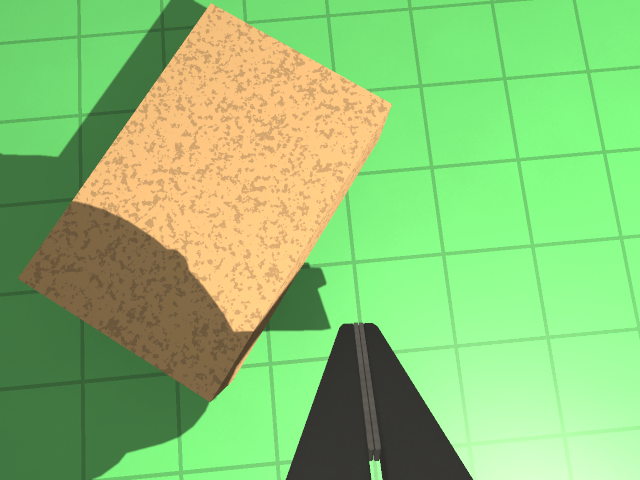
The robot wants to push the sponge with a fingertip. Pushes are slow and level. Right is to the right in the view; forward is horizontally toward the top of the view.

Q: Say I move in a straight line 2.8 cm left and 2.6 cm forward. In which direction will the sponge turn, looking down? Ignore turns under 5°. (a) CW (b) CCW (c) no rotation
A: c
